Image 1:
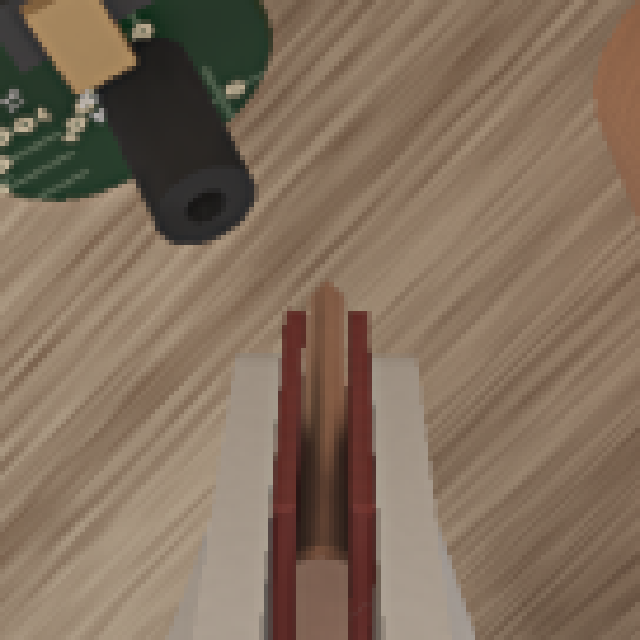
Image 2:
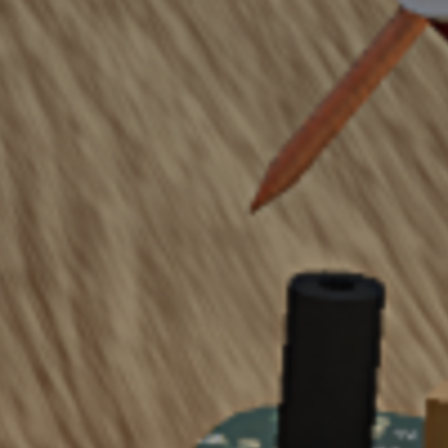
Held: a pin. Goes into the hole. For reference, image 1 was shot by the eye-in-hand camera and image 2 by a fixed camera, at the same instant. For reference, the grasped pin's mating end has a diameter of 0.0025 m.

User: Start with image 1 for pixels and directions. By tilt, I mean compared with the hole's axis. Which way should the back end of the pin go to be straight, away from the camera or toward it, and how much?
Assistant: Away from the camera, 33 degrees.
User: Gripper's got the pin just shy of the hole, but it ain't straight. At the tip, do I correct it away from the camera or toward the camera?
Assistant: Toward
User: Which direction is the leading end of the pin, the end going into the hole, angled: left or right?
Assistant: right
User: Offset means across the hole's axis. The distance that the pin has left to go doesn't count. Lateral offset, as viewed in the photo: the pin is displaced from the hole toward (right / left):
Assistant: Right
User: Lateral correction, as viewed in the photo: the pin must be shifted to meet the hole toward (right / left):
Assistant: Left
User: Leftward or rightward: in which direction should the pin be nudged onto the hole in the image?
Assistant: Leftward
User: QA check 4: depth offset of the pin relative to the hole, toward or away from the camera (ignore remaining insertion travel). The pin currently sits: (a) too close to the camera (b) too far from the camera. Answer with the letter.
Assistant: b
